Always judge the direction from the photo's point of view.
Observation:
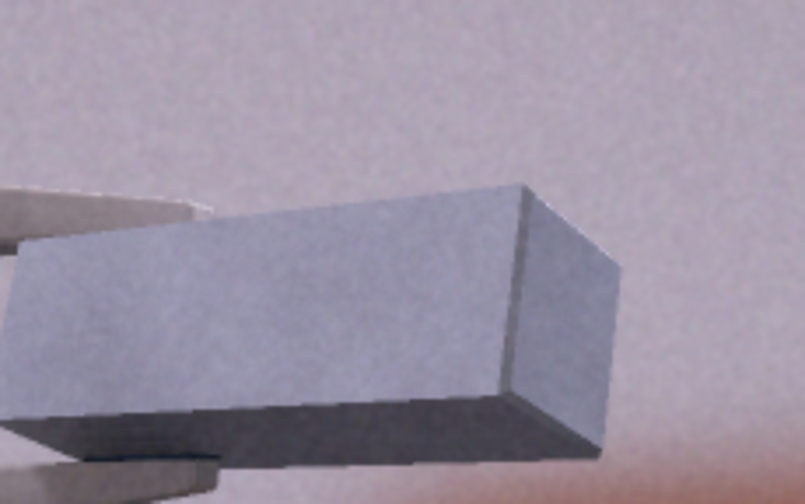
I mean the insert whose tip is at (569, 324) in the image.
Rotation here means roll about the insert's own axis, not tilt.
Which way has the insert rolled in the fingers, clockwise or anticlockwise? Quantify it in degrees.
16 degrees clockwise
